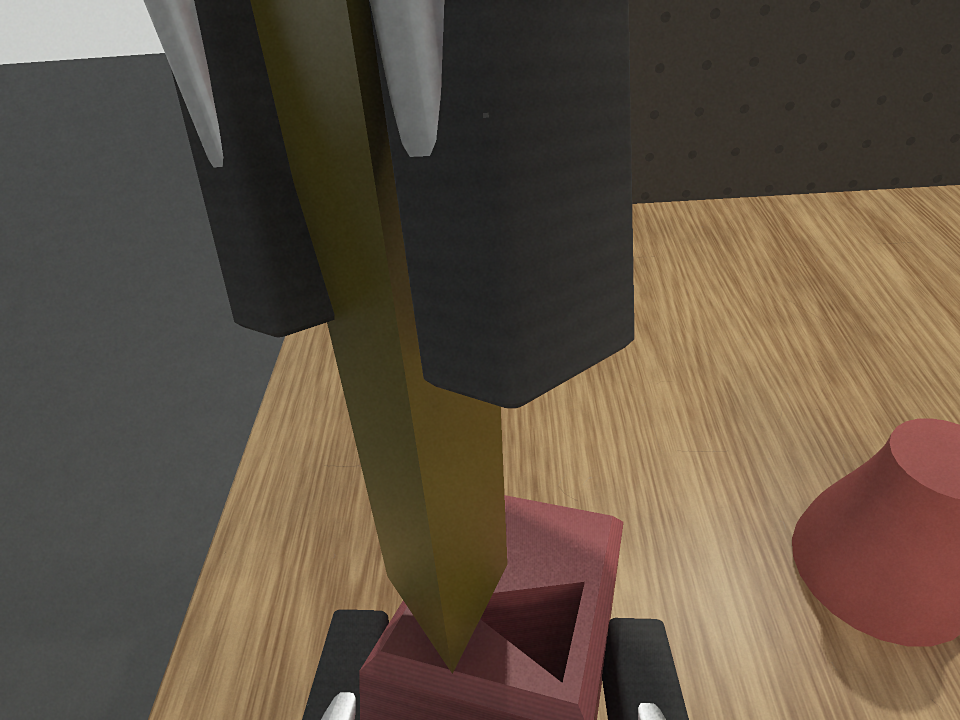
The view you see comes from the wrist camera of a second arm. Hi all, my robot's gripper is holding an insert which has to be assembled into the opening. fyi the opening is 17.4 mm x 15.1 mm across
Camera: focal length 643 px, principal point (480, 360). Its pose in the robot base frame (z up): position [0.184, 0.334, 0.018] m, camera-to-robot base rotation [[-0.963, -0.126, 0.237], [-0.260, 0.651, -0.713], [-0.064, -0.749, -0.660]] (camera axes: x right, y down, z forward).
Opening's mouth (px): (532, 617)
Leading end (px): (449, 602)
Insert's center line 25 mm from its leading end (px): (426, 448)
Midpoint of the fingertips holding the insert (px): (406, 333)
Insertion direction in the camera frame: [-0.05, 0.95, 0.32]
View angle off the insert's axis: 32 degrees
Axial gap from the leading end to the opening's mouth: 2.8 mm
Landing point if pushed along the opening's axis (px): (448, 621)
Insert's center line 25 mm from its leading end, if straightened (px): (456, 401)

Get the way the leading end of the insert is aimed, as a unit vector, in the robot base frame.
[-0.01, 0.07, -1.00]

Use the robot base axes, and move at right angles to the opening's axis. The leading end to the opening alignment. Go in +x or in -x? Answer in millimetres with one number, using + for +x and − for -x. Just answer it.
-9.3

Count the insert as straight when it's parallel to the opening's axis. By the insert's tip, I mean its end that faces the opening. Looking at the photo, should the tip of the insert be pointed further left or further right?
It should be pointed further left.

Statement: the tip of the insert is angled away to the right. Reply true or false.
true

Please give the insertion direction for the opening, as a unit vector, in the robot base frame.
[0.00, 0.40, -0.92]

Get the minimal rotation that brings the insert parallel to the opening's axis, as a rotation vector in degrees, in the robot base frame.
[20, 0, 0]

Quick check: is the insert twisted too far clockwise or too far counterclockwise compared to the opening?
clockwise

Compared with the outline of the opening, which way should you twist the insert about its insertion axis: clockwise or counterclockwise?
Twist it counterclockwise.

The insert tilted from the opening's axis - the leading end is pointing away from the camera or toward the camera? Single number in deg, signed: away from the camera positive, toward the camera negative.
19

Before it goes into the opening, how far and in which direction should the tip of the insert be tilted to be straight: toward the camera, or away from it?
19° toward the camera

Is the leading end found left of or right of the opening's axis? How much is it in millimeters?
9.9 mm left

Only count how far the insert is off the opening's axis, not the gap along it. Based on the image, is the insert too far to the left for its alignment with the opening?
Yes

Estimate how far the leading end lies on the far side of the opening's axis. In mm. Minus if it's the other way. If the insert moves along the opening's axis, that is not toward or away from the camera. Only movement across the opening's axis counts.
-1.9

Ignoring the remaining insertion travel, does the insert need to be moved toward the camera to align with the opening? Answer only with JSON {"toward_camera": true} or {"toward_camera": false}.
{"toward_camera": false}
